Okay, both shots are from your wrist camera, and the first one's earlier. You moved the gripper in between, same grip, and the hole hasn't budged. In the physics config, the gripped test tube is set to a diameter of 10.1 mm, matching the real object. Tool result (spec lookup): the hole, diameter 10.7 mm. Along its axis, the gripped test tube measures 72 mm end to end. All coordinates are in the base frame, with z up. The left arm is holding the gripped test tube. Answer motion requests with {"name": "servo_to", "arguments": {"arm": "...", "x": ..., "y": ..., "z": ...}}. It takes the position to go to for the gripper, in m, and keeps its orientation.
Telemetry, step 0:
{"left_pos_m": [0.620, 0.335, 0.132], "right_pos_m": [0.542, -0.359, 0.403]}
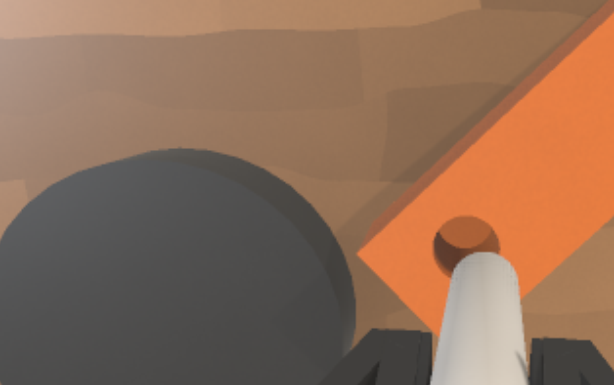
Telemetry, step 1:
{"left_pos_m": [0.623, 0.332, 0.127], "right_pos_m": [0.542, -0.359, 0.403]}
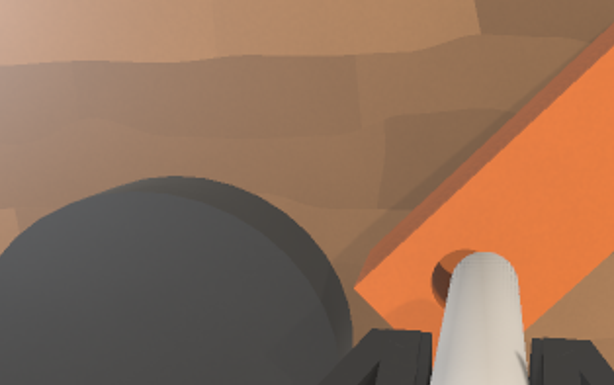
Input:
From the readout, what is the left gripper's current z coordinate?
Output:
0.127 m

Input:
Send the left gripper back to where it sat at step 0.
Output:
{"name": "servo_to", "arguments": {"arm": "left", "x": 0.620, "y": 0.335, "z": 0.132}}

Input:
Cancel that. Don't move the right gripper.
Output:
{"name": "servo_to", "arguments": {"arm": "right", "x": 0.542, "y": -0.359, "z": 0.403}}
